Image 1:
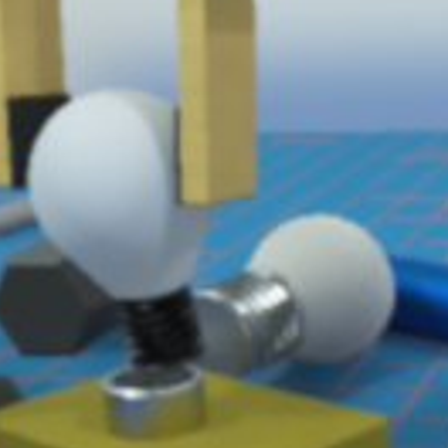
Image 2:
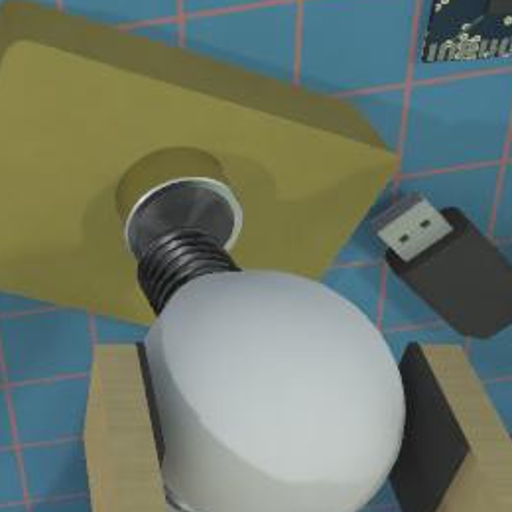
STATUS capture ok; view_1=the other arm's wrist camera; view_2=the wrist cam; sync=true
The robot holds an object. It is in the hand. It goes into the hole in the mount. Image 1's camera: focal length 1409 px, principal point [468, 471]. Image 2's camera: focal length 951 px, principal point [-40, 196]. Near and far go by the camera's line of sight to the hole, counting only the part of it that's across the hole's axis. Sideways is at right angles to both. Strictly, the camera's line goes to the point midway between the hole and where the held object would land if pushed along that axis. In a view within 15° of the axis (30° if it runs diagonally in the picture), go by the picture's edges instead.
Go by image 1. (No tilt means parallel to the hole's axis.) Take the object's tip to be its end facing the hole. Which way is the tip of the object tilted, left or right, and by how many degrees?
Right, 7 degrees

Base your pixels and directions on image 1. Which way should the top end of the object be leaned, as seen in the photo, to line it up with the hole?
Right

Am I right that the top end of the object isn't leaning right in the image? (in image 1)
Yes

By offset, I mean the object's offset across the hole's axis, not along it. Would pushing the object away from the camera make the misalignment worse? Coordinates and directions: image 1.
Yes

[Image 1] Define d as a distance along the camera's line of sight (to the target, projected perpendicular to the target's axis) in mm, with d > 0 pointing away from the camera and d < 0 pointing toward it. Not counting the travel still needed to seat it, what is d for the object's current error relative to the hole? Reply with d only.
4.9

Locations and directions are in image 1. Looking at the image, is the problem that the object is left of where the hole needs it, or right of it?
It's right of it.

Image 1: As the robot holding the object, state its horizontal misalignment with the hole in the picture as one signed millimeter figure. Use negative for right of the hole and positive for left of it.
-4.0 mm

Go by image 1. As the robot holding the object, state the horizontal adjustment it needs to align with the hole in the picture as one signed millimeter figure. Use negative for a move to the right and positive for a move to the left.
+4.0 mm

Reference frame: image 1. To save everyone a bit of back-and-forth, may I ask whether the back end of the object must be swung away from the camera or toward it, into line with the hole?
Away

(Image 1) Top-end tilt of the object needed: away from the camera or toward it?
The top end needs tilting 4° away from the camera.
